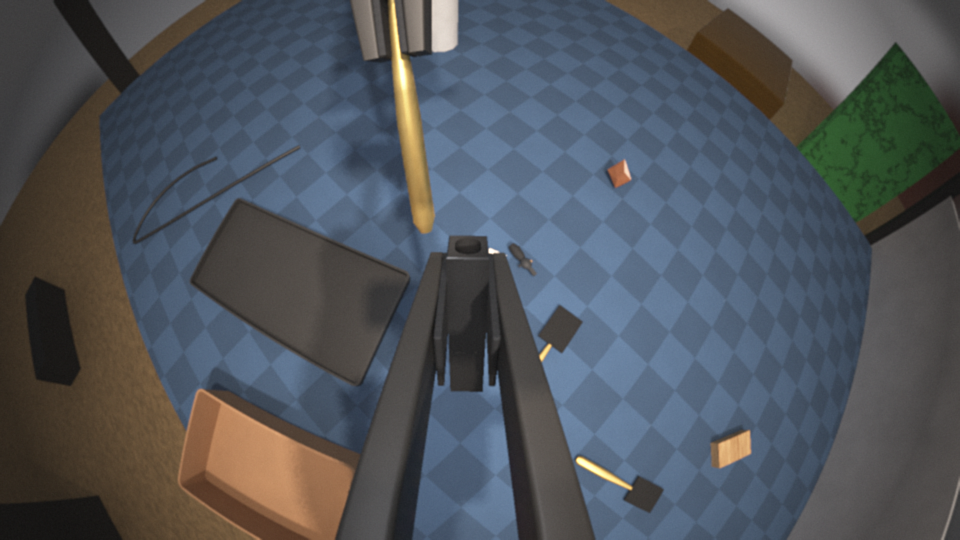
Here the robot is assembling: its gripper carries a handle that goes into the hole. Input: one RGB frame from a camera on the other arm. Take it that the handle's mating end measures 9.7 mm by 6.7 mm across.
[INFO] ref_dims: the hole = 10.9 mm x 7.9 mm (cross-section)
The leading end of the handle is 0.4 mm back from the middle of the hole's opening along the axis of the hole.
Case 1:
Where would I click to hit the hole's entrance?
(468, 245)
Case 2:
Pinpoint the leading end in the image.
(426, 229)
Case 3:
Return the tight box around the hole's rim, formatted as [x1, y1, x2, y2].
[454, 238, 481, 254]
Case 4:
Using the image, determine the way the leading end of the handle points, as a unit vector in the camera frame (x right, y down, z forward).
[0.09, 0.86, 0.50]
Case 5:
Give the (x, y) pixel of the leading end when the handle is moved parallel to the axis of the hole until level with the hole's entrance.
(426, 230)
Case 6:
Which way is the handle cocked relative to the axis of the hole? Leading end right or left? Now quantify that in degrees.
6° right
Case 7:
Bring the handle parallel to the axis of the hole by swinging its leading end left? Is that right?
Yes
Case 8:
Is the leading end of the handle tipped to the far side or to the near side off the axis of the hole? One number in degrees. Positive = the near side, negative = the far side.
0
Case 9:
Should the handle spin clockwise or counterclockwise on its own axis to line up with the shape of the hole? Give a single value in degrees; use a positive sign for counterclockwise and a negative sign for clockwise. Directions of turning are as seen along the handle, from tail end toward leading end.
0
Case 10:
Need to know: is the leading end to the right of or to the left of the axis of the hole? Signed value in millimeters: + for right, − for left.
-13
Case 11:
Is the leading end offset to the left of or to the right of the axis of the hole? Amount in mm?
13 mm left
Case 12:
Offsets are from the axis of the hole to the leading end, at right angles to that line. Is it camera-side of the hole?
No.
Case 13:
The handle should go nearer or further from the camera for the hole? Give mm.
Nearer, 12 mm.
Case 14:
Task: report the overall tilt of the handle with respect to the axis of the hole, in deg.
6
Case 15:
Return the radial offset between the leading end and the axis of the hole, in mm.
18
